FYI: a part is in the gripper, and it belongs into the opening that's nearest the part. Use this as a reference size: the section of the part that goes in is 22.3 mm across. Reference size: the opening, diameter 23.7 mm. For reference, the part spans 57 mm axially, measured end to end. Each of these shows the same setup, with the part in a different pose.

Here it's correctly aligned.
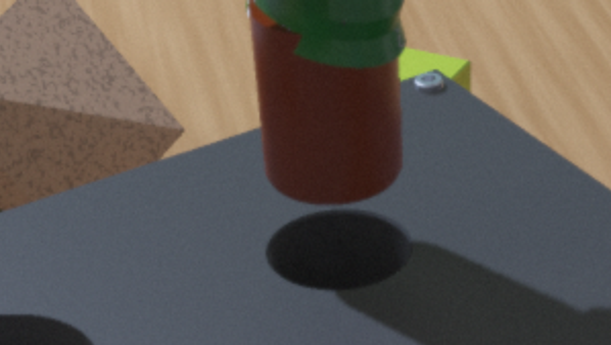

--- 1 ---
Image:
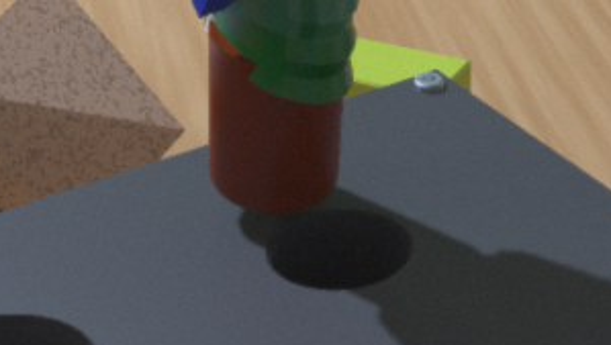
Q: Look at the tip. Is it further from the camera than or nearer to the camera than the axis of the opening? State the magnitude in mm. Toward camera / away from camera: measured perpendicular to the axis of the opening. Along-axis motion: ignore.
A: 15.4 mm further

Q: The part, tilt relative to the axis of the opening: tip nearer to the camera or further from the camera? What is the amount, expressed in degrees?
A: 6° further
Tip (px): (273, 176)
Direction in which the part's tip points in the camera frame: [-0.08, 0.67, 0.74]

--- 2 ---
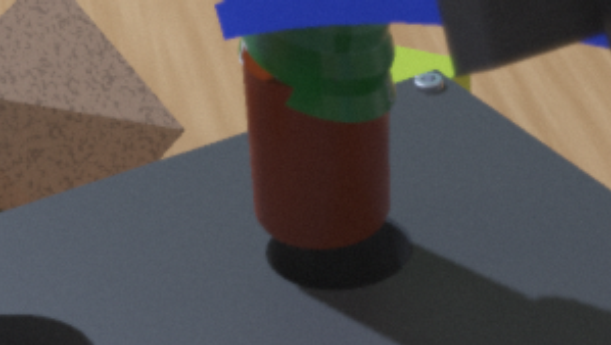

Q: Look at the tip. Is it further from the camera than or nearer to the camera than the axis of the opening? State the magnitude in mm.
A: 0.4 mm nearer

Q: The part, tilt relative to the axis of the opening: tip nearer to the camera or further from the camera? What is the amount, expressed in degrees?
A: 2° further
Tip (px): (322, 211)
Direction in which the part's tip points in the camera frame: [0.01, 0.73, 0.69]

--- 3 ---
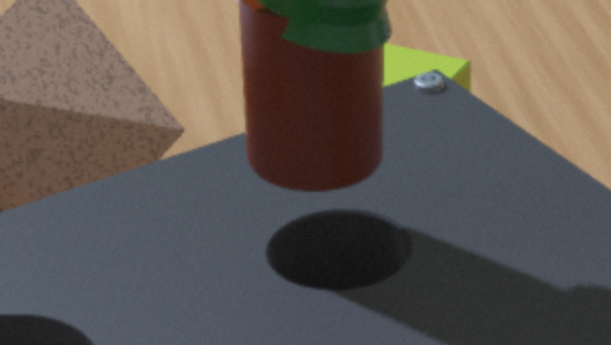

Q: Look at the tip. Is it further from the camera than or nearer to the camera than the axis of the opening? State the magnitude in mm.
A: 4.7 mm further

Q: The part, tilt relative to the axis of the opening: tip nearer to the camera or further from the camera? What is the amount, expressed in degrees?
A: 2° nearer
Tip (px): (315, 159)
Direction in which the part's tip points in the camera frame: [-0.01, 0.77, 0.64]

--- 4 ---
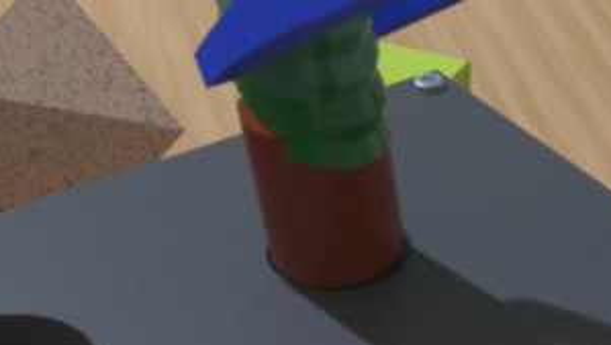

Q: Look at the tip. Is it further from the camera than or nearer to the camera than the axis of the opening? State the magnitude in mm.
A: 3.2 mm nearer

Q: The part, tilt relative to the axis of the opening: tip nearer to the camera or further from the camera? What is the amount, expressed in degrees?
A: 4° further
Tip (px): (337, 247)
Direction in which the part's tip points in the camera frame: [0.13, 0.69, 0.71]

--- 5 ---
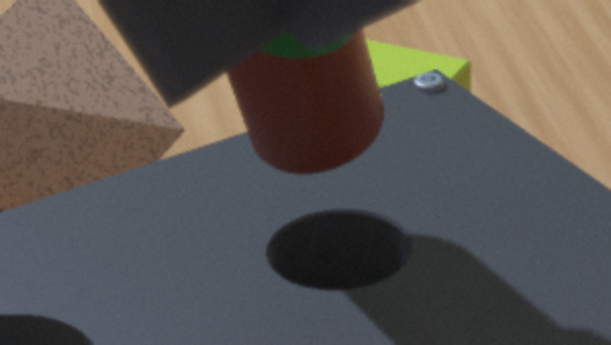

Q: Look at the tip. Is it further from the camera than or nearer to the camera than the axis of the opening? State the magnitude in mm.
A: 6.1 mm further

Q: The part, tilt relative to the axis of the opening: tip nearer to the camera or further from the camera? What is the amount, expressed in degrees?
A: 11° further
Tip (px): (319, 129)
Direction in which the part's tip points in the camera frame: [0.20, 0.59, 0.78]

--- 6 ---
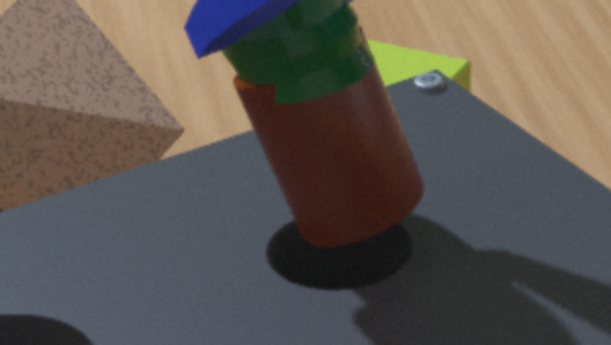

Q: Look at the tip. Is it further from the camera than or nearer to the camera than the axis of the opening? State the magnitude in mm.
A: 3.1 mm further

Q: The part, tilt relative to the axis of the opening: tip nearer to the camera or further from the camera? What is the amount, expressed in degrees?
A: 10° nearer
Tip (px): (364, 213)
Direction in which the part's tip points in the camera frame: [0.36, 0.78, 0.50]

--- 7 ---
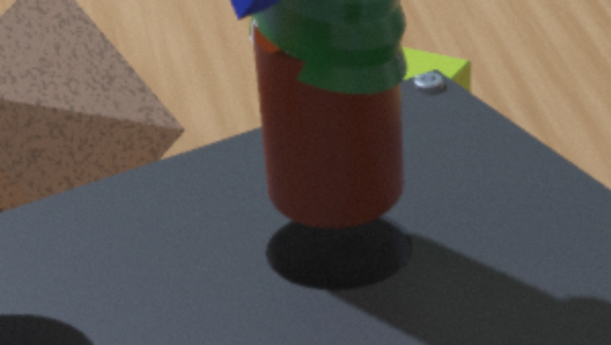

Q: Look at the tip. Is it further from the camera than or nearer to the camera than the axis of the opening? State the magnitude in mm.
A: 0.5 mm further

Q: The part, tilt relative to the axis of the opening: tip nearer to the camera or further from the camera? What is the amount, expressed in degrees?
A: 0°
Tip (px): (336, 192)
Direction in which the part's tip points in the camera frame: [0.04, 0.75, 0.67]
